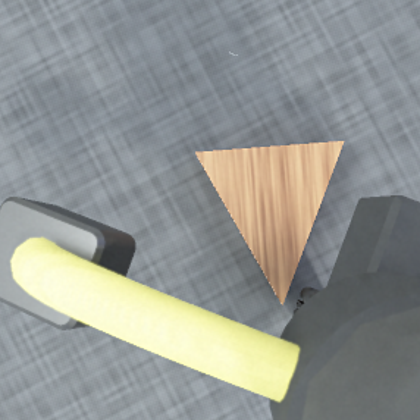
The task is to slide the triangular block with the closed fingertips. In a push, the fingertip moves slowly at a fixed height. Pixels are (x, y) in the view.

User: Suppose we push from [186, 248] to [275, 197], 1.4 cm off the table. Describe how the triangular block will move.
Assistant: It slides along with almost no turn.

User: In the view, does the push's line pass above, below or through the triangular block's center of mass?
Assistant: Through it

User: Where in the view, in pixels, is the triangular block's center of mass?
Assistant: [271, 199]
